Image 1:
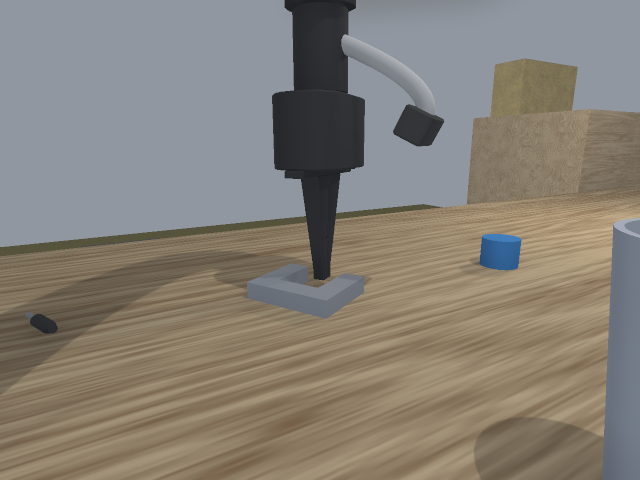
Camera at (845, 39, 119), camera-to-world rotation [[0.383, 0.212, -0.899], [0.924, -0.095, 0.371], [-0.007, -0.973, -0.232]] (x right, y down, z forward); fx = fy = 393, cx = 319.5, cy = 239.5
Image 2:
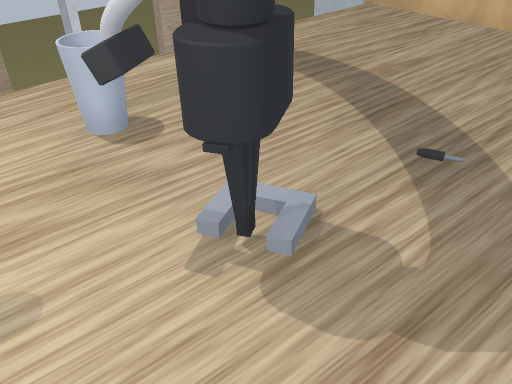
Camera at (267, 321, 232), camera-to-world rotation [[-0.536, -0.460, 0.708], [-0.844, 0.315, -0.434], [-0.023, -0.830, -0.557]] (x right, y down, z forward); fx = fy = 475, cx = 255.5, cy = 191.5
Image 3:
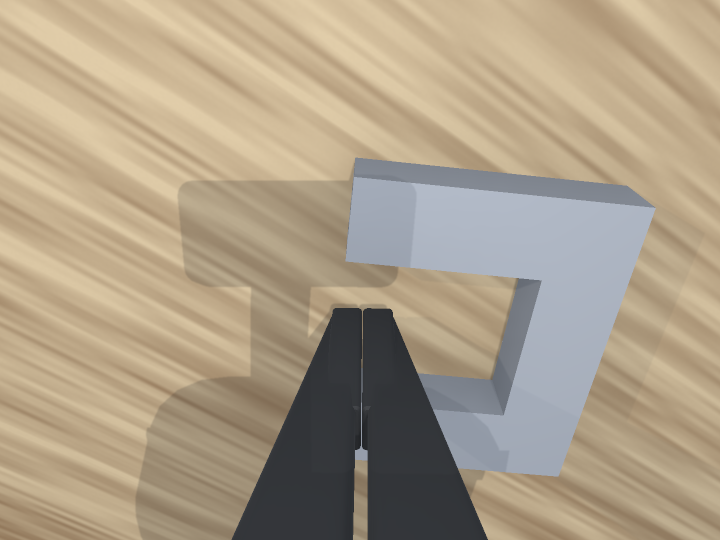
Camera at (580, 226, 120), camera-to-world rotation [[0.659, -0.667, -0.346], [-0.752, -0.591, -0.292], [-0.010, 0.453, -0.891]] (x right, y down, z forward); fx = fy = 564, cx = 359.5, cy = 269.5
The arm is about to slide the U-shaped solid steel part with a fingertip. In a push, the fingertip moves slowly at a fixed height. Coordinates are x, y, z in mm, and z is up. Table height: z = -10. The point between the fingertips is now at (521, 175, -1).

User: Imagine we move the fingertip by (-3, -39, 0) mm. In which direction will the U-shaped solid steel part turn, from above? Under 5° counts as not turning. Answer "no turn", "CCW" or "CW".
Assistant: CCW

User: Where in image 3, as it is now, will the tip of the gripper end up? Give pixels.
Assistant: (461, 411)

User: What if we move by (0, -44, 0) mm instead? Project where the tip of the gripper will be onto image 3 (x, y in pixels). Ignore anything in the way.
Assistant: (480, 414)

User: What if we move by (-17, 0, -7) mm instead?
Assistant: (321, 351)

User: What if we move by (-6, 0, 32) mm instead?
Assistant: (343, 426)

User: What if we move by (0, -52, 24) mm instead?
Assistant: (523, 501)
